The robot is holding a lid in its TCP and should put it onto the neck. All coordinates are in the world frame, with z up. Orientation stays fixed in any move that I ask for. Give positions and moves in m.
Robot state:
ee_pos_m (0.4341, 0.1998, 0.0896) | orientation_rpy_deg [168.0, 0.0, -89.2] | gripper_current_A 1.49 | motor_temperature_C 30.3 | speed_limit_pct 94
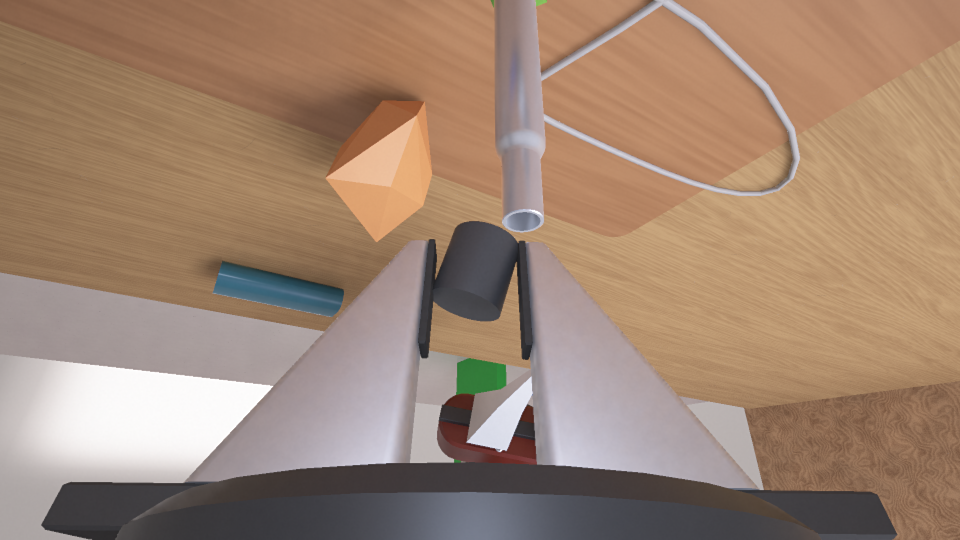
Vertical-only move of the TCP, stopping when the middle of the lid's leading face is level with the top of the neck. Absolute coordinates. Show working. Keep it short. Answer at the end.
Now at (0.4341, 0.1998, 0.0896)
Move by (0.0000, 0.0000, -0.0087)
x: 0.4341 + 0.0000 = 0.4341
y: 0.1998 + 0.0000 = 0.1998
z: 0.0896 - 0.0087 = 0.0809
=> (0.4341, 0.1998, 0.0809)
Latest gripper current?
1.49 A
